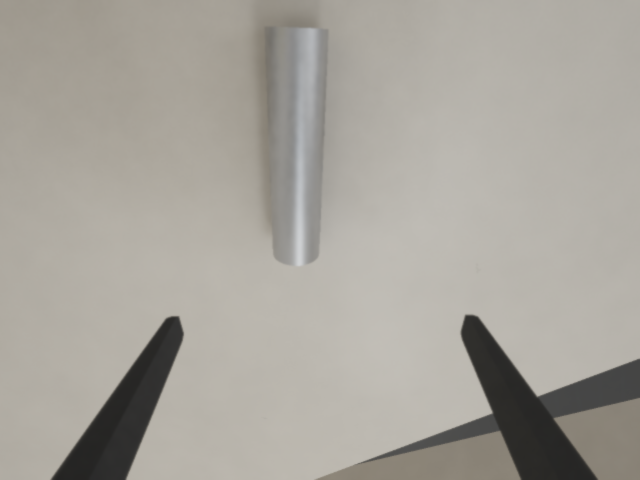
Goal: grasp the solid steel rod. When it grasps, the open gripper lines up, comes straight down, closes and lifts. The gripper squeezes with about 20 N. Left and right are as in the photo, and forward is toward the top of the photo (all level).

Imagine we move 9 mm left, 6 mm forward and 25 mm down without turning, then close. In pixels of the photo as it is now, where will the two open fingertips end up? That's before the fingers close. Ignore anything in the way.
(176, 256) and (411, 255)

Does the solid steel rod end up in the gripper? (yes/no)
no

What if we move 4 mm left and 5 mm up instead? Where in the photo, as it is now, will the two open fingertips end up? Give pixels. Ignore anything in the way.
(160, 339) and (455, 338)

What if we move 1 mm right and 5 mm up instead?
(180, 337) and (473, 336)

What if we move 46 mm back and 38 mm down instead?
(232, 339) and (410, 338)

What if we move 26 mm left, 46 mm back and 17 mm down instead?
(152, 383) and (353, 382)

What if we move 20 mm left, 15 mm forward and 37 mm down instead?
(149, 213) and (374, 212)
